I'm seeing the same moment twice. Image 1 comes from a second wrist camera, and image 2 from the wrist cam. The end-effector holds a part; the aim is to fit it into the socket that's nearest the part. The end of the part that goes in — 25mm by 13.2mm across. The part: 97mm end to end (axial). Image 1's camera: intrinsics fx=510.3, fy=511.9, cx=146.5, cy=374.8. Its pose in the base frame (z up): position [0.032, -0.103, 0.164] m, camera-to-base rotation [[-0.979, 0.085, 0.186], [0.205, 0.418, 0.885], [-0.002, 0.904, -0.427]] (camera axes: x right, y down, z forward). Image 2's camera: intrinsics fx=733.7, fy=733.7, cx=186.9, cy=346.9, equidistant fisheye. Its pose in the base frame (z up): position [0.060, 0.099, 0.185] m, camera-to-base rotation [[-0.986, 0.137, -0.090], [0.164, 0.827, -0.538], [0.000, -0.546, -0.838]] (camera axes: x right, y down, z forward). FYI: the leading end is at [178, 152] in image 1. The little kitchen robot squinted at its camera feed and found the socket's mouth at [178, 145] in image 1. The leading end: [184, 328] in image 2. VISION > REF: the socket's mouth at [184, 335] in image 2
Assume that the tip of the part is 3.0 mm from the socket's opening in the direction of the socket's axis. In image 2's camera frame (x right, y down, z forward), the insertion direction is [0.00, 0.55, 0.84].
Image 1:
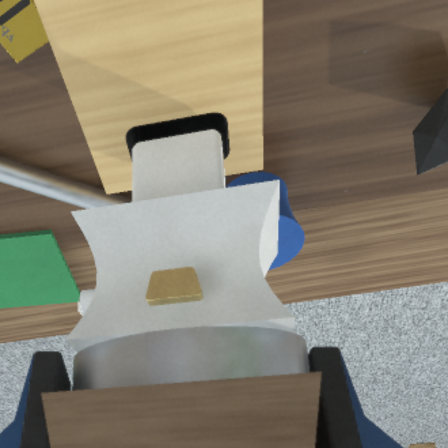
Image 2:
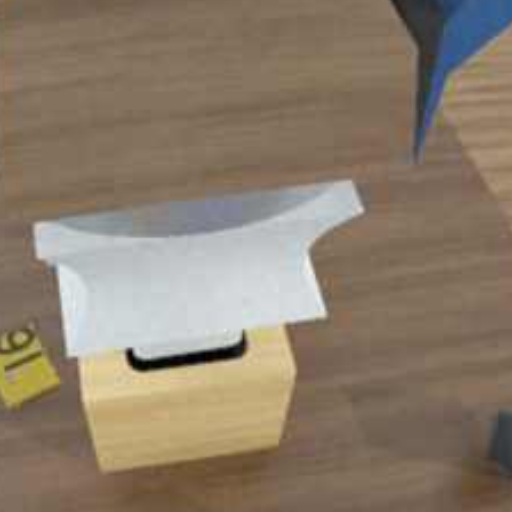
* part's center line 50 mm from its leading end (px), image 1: [184, 310]
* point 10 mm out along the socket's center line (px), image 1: [179, 170]
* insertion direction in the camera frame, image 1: [0.00, -0.90, 0.43]
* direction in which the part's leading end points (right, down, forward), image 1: [-0.01, -0.95, 0.31]
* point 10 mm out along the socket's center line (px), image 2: [184, 311]
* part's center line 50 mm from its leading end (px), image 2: [185, 197]
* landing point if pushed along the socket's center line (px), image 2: [184, 335]
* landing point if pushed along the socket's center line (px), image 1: [178, 144]

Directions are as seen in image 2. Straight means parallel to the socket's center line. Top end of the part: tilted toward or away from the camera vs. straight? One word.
toward

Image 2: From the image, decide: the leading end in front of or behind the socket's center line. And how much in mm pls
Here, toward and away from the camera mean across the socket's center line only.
behind, 0.1 mm

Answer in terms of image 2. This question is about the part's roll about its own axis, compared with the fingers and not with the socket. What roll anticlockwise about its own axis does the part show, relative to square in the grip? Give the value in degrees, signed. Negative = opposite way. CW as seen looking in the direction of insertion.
10

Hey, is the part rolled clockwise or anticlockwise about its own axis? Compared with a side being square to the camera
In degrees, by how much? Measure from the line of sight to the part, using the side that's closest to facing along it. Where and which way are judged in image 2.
anticlockwise, 11°

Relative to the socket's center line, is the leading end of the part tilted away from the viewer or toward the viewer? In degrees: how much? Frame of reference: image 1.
toward, 7°

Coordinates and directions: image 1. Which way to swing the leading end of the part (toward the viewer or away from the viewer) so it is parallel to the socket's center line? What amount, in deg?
away, 7°
